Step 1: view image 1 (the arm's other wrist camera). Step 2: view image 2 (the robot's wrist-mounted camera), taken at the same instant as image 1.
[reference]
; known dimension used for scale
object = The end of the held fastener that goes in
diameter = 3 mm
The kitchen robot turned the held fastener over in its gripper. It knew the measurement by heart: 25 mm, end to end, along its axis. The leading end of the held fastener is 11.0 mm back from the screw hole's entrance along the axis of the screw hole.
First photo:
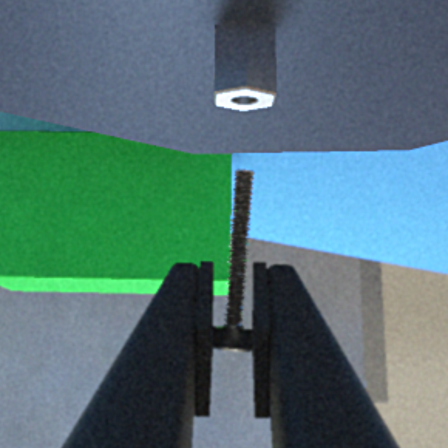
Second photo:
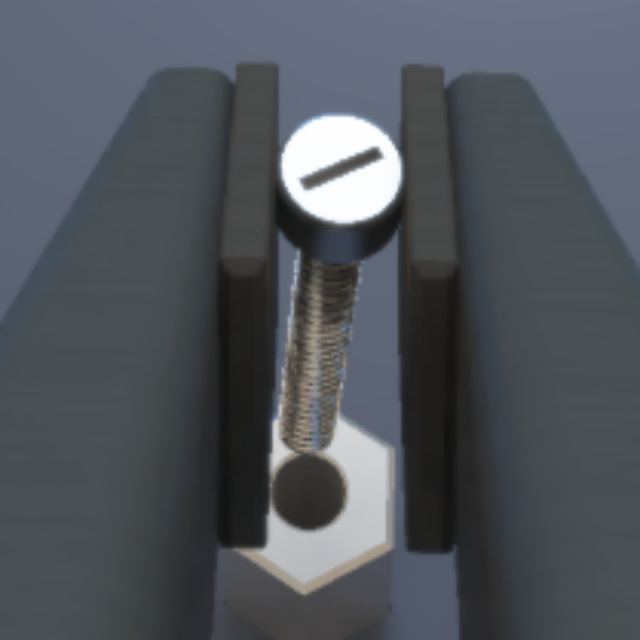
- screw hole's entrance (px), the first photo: (244, 100)
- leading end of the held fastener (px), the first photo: (244, 170)
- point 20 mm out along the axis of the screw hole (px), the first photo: (244, 234)
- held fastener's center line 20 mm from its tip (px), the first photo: (234, 314)
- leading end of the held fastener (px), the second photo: (306, 429)
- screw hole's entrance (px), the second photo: (308, 490)
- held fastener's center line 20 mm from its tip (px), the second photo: (334, 224)
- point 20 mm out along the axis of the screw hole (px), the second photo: (305, 339)
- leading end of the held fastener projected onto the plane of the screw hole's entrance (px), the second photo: (307, 506)
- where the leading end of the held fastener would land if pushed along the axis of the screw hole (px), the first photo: (244, 98)

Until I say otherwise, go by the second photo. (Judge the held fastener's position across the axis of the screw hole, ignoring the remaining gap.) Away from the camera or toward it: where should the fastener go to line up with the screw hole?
Away from it

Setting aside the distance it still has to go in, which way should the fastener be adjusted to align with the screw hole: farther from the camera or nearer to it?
Farther

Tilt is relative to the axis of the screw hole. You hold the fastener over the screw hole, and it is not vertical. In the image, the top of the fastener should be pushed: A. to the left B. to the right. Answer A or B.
A

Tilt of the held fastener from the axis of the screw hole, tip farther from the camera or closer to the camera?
closer

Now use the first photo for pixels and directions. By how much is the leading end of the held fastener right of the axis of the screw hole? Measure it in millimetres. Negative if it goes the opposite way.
0.0
